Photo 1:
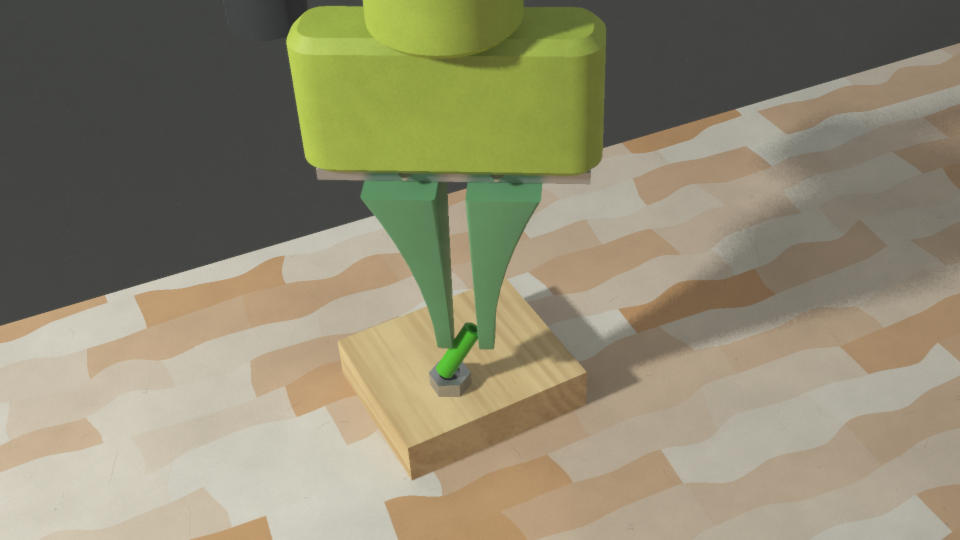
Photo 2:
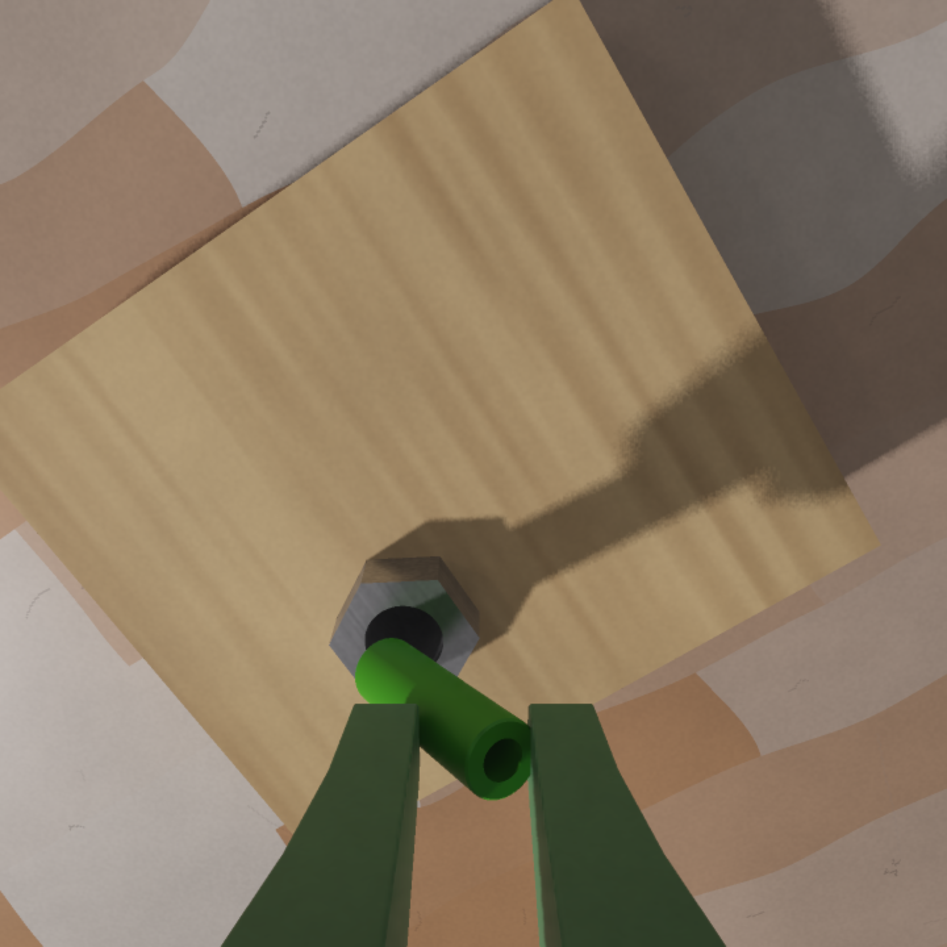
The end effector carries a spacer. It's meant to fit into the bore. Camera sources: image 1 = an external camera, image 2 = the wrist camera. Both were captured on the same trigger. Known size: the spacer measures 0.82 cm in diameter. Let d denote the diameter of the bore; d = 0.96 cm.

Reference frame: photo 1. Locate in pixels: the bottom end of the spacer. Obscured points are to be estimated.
(444, 371)

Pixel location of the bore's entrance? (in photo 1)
(449, 372)

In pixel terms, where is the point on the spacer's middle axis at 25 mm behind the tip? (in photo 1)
(471, 331)

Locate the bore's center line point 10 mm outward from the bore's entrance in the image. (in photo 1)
(448, 356)

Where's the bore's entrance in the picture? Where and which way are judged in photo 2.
(404, 641)

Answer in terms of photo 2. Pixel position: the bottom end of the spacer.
(386, 671)

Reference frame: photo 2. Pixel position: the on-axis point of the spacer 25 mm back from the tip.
(495, 754)

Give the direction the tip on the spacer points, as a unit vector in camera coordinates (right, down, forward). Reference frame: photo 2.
[-0.50, -0.14, 0.85]

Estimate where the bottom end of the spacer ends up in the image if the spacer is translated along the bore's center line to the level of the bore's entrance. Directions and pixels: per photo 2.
(389, 658)

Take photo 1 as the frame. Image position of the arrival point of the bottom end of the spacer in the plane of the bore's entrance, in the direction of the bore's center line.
(444, 376)

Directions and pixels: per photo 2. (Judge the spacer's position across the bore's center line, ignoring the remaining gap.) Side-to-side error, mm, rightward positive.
-1.5 mm

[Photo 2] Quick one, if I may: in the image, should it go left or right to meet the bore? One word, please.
right

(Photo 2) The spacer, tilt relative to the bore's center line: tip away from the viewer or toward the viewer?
Away

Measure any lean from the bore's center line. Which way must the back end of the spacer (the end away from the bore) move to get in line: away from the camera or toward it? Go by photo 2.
Away from the camera

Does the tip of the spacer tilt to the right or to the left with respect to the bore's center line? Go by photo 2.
Left

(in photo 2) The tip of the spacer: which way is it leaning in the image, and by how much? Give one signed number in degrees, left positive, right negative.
28°

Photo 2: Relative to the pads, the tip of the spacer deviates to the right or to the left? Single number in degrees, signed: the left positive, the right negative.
30

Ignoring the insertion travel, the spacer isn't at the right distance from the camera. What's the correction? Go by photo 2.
Bring it closer to the camera.

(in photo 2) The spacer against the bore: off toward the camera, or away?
away

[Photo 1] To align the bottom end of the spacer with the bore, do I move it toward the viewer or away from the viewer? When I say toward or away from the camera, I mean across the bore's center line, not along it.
Away

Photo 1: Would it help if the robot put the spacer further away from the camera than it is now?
Yes
